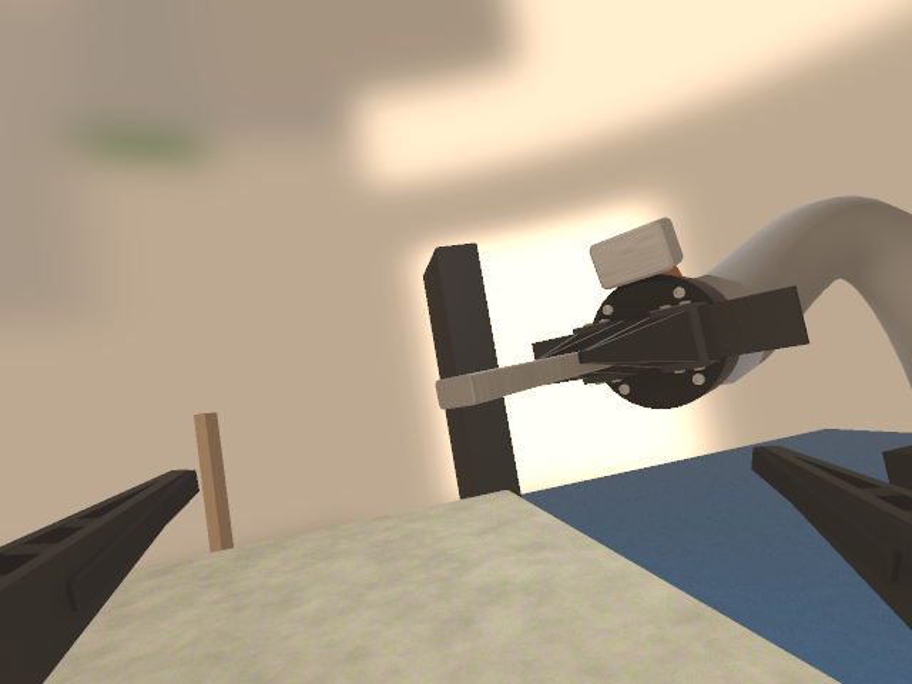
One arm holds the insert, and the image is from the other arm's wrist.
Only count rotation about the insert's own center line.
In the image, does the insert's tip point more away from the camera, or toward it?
Toward
